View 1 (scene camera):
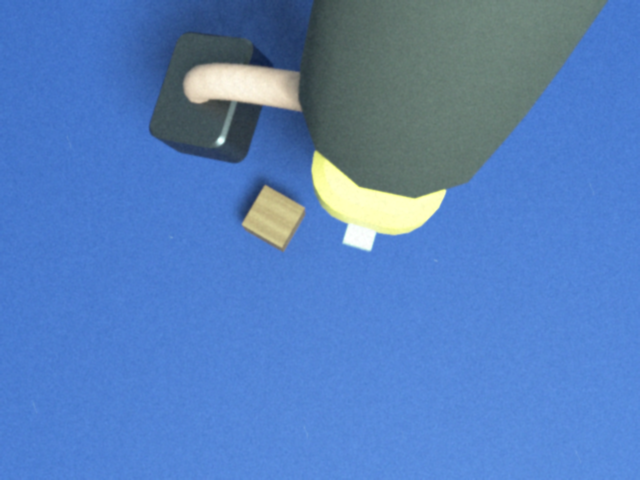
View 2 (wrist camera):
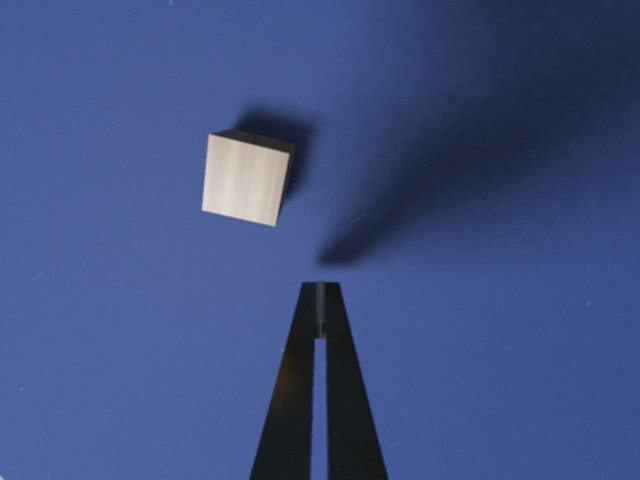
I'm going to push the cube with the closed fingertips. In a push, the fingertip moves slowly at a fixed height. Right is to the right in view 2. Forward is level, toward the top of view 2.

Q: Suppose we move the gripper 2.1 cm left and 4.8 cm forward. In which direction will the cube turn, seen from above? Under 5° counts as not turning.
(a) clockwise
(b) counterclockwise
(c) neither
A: b
